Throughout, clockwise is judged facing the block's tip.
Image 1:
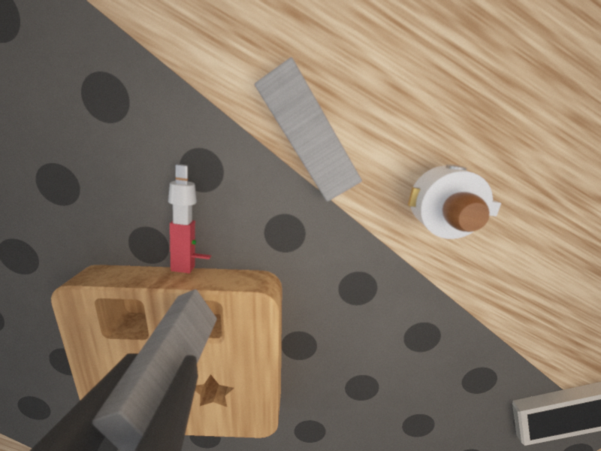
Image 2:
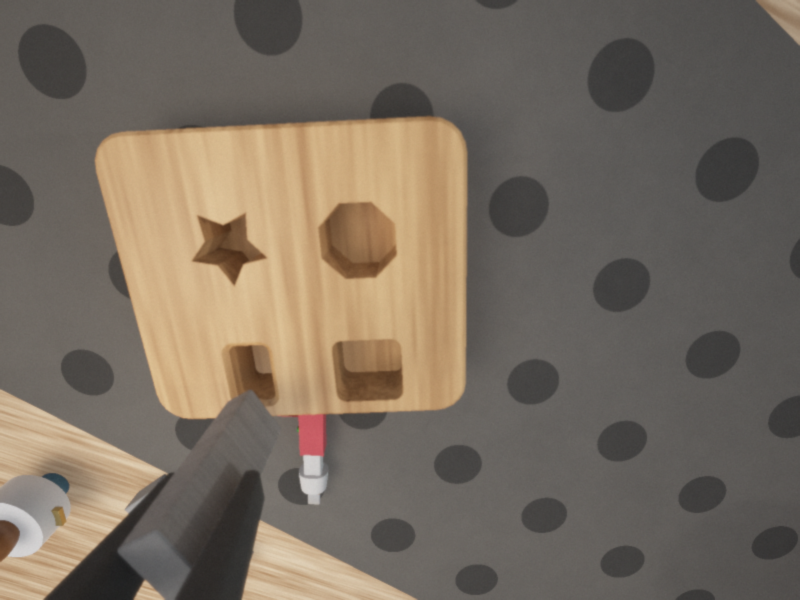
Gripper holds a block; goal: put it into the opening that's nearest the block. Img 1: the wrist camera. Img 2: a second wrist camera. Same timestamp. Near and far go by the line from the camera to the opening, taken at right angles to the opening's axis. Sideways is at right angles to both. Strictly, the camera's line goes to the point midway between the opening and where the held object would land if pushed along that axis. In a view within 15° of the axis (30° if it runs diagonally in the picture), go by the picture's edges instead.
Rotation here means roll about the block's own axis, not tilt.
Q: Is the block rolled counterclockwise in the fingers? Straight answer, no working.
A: no
